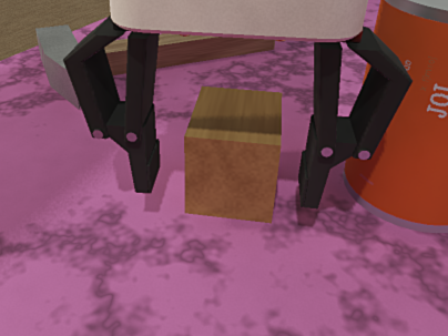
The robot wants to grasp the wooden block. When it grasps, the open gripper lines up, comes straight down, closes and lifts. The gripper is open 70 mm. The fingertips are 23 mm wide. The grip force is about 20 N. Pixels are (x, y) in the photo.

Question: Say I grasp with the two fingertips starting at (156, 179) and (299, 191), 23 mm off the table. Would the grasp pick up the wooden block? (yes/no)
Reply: yes
